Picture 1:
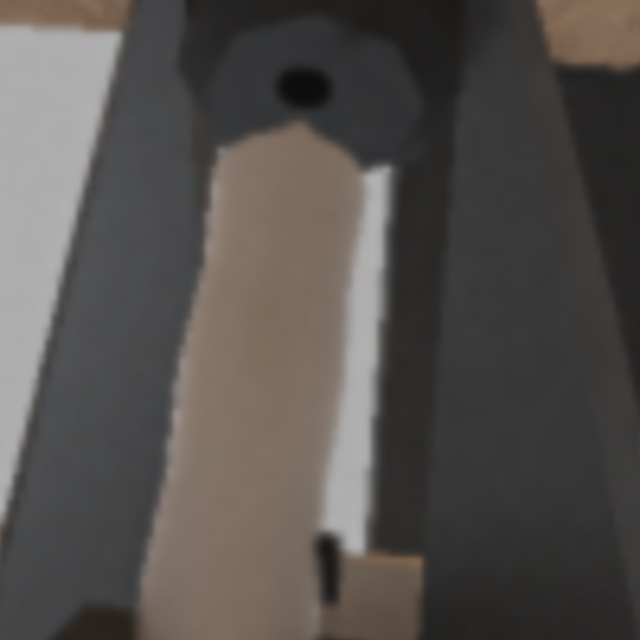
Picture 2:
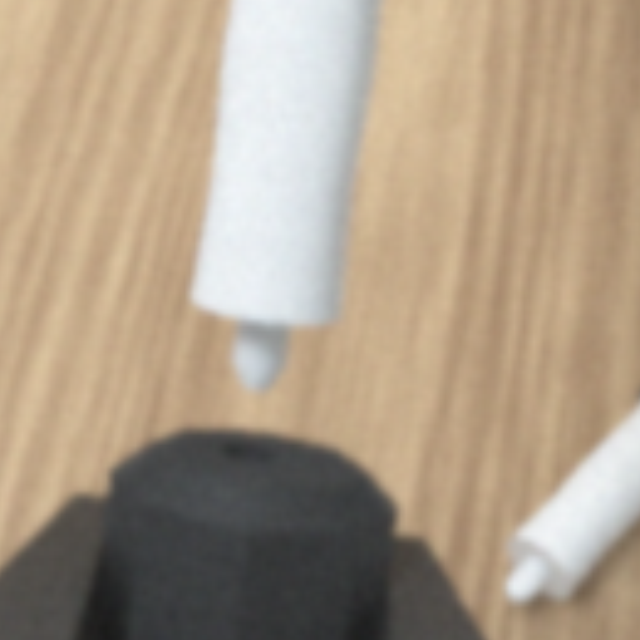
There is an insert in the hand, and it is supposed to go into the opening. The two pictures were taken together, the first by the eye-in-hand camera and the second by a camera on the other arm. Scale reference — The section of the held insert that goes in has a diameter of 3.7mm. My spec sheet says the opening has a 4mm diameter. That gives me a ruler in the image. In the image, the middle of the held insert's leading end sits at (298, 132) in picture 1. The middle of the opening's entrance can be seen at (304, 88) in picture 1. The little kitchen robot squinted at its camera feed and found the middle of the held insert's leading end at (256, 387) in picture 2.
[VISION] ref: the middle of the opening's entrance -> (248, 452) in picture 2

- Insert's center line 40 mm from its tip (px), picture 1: (227, 618)
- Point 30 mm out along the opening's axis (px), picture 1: (255, 421)
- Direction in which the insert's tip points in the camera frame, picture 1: [0.07, -0.70, 0.71]
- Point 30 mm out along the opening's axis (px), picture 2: (307, 6)
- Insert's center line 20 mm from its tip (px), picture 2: (296, 90)
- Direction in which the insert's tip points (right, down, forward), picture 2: [-0.14, 0.98, 0.14]
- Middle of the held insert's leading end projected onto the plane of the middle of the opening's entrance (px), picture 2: (248, 452)
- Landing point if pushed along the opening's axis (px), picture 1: (304, 88)
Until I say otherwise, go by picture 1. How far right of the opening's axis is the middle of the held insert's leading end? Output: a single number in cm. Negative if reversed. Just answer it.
0.00
